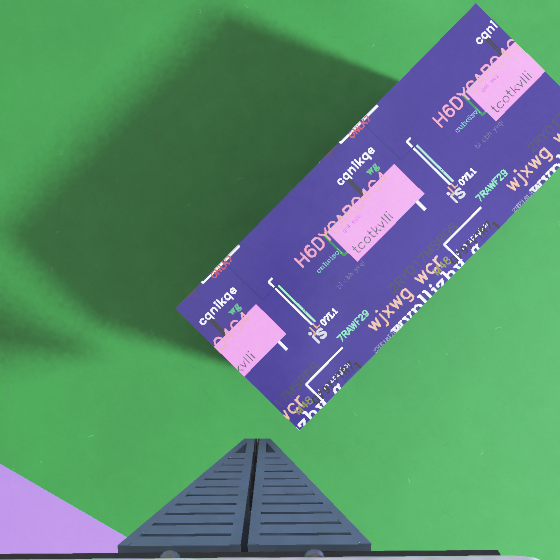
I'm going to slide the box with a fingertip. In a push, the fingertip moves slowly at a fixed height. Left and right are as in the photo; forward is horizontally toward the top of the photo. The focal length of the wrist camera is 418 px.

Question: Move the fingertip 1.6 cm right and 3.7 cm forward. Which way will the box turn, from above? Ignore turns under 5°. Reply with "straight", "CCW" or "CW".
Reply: straight

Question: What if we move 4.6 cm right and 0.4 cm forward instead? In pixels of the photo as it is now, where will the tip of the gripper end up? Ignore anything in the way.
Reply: (375, 434)

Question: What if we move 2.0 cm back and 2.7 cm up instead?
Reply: (252, 542)

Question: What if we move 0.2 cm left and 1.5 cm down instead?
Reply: (255, 430)

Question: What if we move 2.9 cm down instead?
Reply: (261, 419)
